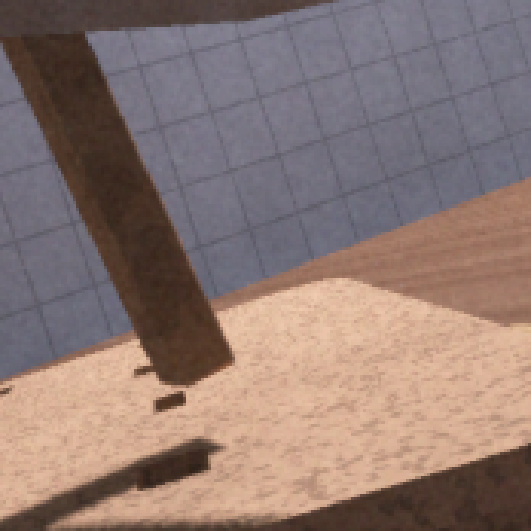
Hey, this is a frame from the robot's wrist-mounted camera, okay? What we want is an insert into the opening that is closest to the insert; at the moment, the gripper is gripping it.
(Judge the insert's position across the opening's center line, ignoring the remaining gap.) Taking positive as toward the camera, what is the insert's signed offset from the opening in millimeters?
-5.7 mm
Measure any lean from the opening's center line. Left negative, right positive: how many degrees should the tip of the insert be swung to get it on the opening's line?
-6°
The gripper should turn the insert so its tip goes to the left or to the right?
So the tip goes to the left.
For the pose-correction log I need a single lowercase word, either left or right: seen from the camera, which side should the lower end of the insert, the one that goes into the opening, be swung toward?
left
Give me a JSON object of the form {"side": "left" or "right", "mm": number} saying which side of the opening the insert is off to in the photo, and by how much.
{"side": "right", "mm": 3.8}
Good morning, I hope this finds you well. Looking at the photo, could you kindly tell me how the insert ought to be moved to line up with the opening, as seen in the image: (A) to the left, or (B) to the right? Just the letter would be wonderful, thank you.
A
